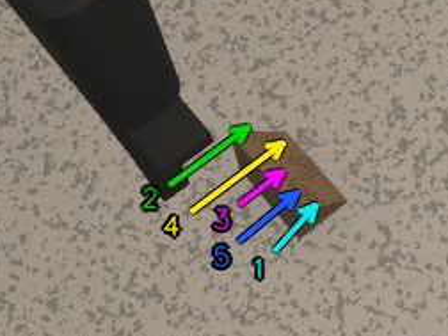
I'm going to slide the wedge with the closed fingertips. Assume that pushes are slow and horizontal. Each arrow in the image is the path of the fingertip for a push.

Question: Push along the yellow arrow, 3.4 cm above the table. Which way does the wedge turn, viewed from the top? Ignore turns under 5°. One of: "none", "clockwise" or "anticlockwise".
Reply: clockwise
